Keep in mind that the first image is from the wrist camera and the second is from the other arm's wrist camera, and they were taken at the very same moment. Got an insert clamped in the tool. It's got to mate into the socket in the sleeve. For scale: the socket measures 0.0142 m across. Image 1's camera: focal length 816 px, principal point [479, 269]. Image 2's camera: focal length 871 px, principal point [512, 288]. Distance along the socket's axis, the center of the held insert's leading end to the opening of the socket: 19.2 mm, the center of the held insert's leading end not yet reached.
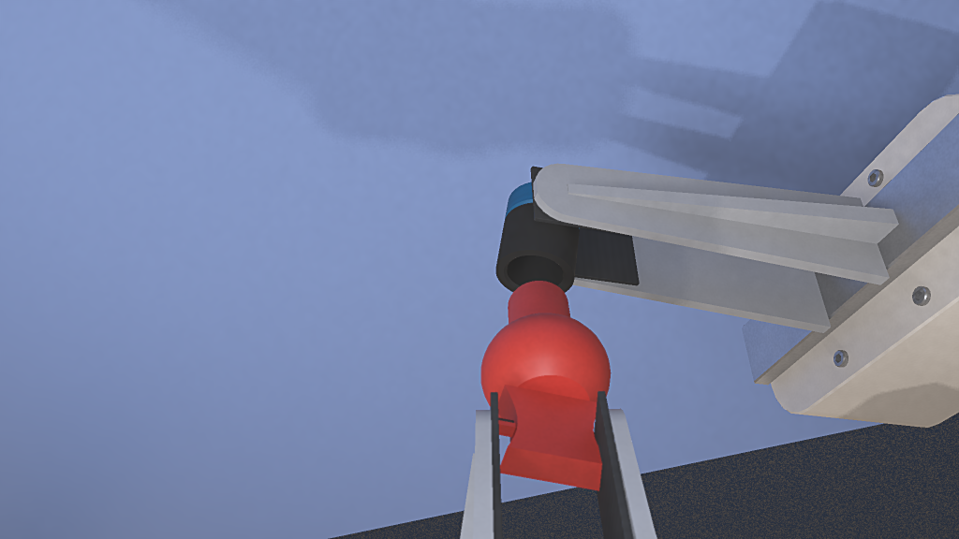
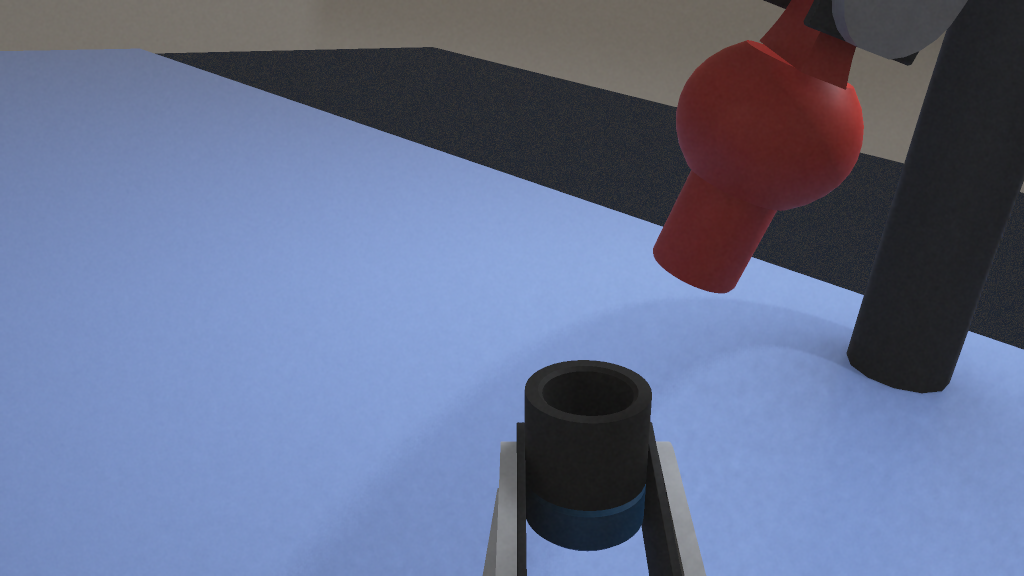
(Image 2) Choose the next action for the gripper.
Swing the insert's rear end 21 degrees left, pivoting on its tip. Move the insert 14.5 mm left and 4.1 mm towards the camera. Then push it straight in.

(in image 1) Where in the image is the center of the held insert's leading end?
[537, 304]

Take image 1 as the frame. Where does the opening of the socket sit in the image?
[534, 275]

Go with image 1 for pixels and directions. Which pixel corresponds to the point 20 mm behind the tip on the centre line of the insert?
[544, 363]

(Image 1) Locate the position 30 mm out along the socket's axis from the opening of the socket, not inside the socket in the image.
[519, 380]

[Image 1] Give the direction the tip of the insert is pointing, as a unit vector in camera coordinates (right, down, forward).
[0.00, -0.55, 0.83]

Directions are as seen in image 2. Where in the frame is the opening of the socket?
[588, 389]

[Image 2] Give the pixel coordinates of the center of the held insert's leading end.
[692, 270]

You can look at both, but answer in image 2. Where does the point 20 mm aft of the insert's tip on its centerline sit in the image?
[755, 147]

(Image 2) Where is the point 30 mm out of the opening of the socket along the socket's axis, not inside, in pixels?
[594, 203]

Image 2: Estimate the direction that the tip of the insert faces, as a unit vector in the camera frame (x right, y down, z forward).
[-0.35, 0.84, 0.42]

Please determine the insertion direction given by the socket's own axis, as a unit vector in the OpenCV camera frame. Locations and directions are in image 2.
[0.00, 0.92, 0.39]

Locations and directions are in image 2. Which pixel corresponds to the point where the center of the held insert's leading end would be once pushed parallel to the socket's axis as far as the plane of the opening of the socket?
[682, 383]

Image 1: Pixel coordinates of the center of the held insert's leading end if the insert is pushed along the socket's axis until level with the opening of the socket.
[547, 237]

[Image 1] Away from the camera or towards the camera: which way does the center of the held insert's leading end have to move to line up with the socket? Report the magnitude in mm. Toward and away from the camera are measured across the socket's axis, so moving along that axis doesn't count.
15.0 mm away

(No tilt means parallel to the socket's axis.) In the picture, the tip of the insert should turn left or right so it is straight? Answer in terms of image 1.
right

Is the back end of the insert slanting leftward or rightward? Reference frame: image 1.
It slants rightward.
